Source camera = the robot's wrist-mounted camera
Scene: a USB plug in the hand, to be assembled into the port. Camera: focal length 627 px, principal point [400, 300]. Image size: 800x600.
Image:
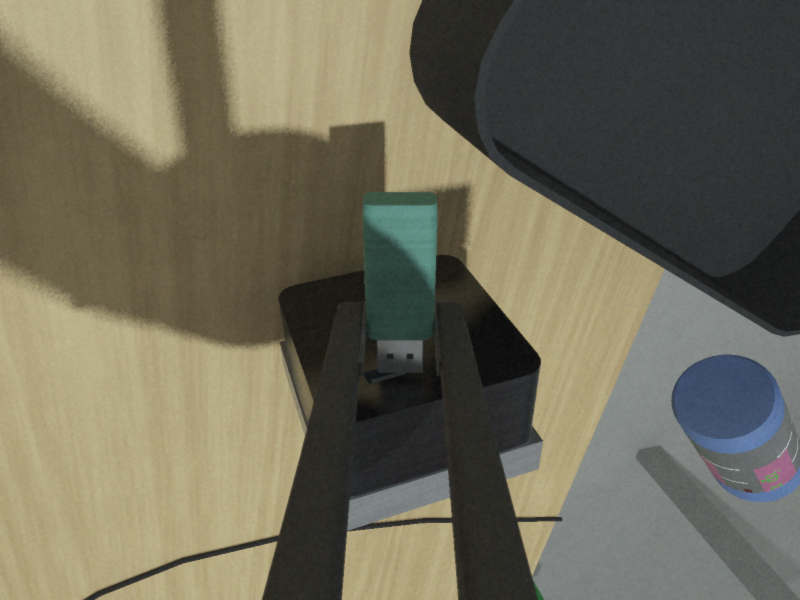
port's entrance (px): [387, 372]
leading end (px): [399, 367]
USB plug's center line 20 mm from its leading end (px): [399, 306]
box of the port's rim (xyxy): [362, 361, 411, 384]
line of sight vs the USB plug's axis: 51.3°
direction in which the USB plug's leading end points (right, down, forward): [0.00, 0.84, 0.54]
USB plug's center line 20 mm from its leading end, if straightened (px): [398, 308]
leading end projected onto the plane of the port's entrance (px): [400, 374]

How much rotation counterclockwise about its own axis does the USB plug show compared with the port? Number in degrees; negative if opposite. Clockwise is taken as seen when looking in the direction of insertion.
-19.6

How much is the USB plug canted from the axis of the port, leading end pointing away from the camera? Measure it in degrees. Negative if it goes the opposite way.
-3.1

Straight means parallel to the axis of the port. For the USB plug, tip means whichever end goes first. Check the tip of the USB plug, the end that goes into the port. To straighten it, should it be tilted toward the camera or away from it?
Away from it

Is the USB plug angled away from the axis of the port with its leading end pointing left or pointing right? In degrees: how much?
1.4° left

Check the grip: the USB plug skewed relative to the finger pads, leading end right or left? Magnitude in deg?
0.0°
